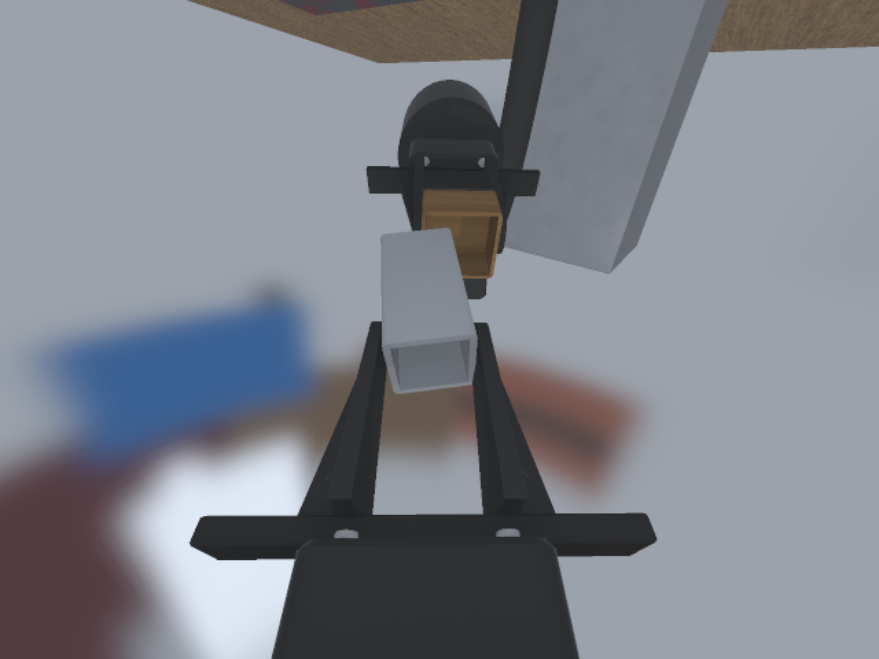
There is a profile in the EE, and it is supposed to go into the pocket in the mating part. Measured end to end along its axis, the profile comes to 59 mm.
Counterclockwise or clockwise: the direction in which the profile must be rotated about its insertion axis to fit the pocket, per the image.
clockwise
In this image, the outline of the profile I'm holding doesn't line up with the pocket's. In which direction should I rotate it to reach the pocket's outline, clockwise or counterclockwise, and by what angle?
Clockwise, 4°.
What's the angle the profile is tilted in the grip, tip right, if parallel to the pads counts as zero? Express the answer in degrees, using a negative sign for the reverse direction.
-6
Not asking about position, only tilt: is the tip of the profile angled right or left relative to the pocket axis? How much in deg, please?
left, 6°
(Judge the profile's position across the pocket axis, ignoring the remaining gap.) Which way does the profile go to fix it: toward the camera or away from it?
Toward the camera, 4.0 mm.
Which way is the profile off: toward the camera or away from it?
Away from the camera, 4.0 mm.
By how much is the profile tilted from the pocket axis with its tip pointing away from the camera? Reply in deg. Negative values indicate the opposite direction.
-4
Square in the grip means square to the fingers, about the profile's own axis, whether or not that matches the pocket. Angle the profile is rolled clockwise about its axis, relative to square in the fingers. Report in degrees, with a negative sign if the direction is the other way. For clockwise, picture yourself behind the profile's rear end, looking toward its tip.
-4
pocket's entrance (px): (460, 247)
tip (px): (418, 259)
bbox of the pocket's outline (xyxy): [425, 215, 498, 275]
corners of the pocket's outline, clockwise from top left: (425, 215), (498, 216), (489, 275), (426, 275)
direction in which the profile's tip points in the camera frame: [-0.12, -0.75, 0.65]
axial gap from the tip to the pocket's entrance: 2.6 mm
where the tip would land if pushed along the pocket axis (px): (418, 256)
